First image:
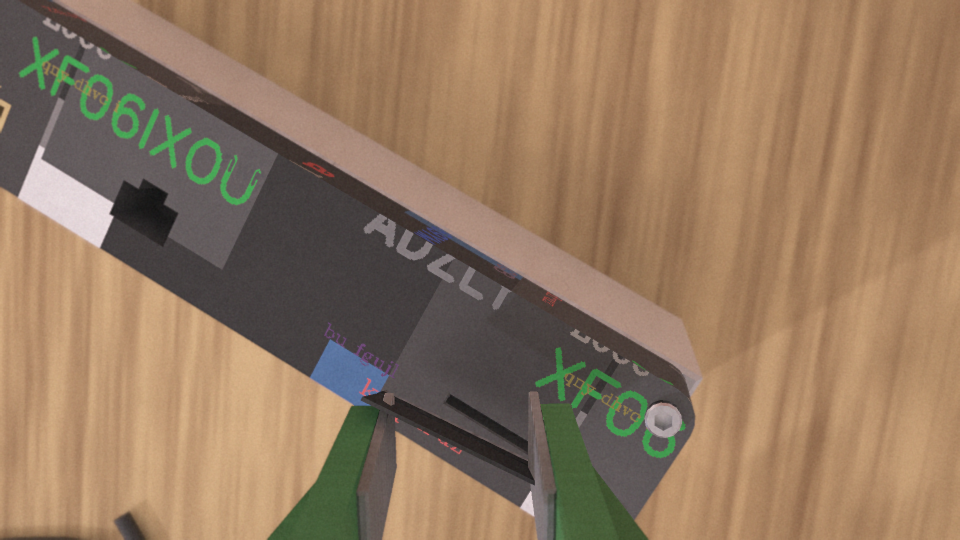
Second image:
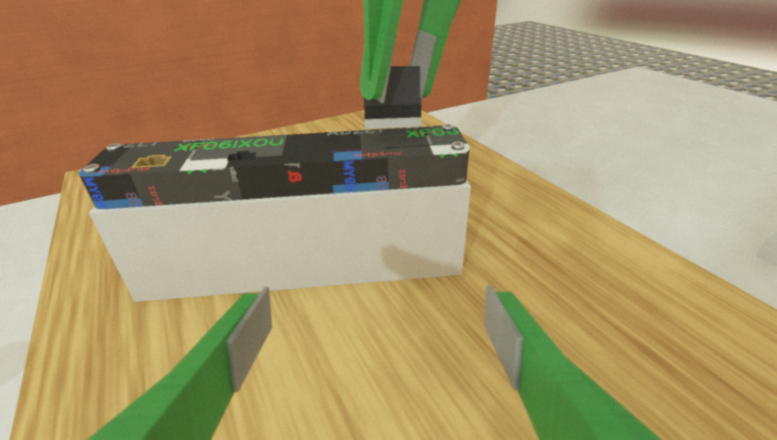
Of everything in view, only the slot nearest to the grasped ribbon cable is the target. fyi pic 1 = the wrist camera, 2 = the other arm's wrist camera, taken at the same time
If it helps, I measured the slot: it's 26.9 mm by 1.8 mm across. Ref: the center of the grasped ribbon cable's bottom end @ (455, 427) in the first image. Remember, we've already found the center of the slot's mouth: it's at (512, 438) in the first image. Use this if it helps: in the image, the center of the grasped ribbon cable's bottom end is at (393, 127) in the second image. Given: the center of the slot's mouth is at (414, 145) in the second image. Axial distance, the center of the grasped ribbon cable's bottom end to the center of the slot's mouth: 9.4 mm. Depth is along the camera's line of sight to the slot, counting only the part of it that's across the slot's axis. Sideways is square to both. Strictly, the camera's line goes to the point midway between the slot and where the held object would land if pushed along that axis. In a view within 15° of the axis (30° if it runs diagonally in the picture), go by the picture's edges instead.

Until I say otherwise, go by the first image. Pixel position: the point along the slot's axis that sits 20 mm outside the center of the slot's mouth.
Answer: (494, 484)
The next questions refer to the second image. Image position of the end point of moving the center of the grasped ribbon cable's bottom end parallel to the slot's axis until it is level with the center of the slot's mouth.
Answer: (393, 146)
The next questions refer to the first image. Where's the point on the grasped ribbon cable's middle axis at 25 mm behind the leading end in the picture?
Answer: (450, 441)
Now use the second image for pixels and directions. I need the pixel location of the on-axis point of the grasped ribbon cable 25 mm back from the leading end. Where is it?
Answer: (392, 69)
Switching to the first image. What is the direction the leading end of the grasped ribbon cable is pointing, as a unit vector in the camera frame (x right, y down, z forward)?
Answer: [0.00, 0.13, 0.99]
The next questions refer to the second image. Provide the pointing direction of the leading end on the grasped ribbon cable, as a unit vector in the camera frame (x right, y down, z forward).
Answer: [0.03, 0.96, 0.28]
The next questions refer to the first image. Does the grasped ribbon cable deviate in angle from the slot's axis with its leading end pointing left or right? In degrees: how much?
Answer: left, 2°
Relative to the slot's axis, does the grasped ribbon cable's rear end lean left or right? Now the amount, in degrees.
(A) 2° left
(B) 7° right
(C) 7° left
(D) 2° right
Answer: D
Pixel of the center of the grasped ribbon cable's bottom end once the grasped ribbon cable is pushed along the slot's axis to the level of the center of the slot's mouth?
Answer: (467, 409)
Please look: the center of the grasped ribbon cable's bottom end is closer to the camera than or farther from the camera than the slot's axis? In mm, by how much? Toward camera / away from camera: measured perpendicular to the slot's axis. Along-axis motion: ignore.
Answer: closer, 0.8 mm
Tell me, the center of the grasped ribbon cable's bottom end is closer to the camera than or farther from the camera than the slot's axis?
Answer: closer
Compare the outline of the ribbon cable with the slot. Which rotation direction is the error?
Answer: Counterclockwise
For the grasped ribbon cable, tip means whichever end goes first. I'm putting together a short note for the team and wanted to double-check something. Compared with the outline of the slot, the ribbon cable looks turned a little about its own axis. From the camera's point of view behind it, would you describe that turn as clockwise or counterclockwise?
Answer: Counterclockwise
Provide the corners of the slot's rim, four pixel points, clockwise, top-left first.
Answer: (449, 394), (582, 474), (576, 483), (445, 402)
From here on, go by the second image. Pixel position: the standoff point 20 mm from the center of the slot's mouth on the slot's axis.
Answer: (414, 103)
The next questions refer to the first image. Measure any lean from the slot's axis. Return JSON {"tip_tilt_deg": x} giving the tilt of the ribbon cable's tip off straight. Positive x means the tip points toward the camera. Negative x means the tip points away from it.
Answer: {"tip_tilt_deg": -18}
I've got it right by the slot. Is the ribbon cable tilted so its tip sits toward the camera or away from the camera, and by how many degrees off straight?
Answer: Tip away from the camera, 18°
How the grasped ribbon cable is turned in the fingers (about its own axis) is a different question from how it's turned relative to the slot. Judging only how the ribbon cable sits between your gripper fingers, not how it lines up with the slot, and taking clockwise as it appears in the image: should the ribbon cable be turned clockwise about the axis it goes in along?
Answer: No
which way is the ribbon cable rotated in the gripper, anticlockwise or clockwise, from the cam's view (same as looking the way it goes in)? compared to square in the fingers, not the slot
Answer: clockwise
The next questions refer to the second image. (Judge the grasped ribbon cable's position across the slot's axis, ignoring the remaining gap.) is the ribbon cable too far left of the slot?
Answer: yes
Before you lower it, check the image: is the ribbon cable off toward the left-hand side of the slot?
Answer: Yes
